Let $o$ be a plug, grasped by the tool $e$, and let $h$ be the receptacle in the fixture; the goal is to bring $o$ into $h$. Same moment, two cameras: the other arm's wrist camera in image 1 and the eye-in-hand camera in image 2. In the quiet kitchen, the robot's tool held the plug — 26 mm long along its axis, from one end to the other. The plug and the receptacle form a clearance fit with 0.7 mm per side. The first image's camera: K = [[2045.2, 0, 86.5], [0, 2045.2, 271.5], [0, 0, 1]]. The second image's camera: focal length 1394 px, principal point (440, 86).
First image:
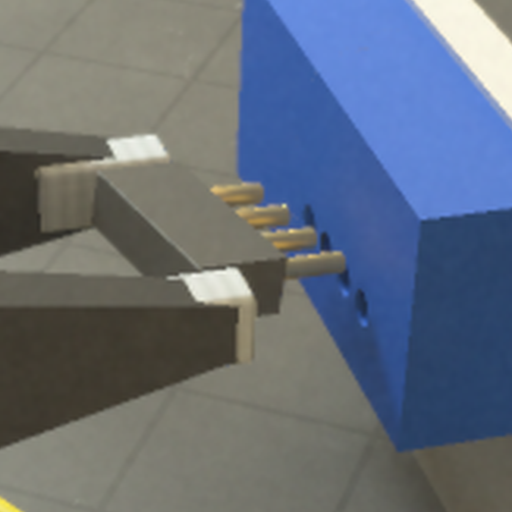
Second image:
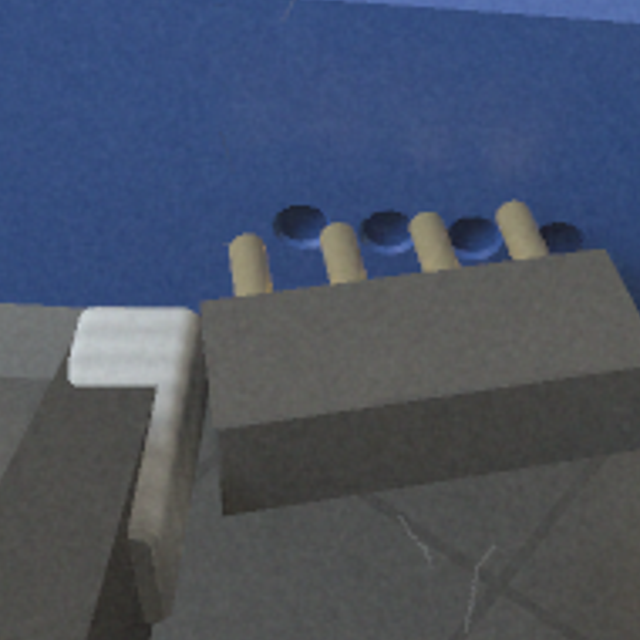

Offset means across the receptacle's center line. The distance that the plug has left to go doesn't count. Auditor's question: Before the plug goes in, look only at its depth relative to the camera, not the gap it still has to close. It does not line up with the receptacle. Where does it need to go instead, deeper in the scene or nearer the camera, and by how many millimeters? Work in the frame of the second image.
Deeper in the scene, 5 mm
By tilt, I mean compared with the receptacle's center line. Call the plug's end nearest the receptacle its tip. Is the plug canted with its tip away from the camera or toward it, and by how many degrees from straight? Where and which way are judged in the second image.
Tip away from the camera, 8°
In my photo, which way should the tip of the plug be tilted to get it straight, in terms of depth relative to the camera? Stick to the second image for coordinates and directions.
Toward the camera
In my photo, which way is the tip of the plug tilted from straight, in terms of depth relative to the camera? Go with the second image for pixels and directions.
Away from the camera
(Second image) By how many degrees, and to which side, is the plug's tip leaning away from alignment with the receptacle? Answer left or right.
12 degrees, left
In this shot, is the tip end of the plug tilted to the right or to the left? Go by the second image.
It's tilted to the left.
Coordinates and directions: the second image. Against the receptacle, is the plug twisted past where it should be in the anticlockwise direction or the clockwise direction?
anticlockwise
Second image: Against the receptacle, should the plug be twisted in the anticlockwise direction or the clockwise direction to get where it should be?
clockwise
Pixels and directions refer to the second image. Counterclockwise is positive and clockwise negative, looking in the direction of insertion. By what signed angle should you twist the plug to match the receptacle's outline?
-4°
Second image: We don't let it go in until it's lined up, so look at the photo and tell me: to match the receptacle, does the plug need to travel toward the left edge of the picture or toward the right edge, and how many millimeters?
Toward the right edge, 4 mm
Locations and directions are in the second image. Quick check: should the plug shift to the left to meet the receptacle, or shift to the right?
It should shift to the right.
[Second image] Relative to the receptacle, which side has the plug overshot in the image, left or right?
Left
